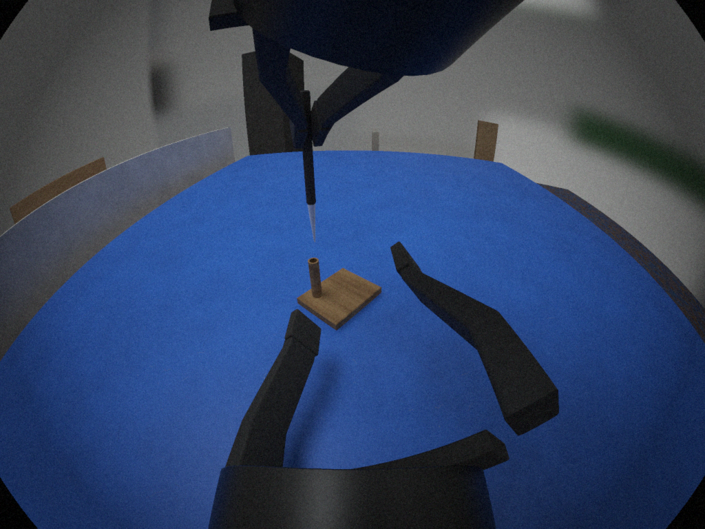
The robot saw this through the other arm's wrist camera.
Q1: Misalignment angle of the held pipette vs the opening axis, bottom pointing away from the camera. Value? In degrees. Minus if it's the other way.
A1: 0.0
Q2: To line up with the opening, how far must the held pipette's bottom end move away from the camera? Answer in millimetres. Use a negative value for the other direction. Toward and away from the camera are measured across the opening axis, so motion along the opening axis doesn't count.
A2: -0.3
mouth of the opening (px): [313, 260]
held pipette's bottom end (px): [314, 241]
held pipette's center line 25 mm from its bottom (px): [312, 211]
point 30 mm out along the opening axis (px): [309, 226]
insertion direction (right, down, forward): [0.01, 0.83, 0.55]
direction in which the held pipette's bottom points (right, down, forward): [0.01, 0.83, 0.55]
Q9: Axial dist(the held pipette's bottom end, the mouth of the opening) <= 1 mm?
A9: no
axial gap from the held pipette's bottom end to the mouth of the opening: 16.7 mm
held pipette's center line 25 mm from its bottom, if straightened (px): [312, 211]
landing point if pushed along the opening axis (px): [316, 260]
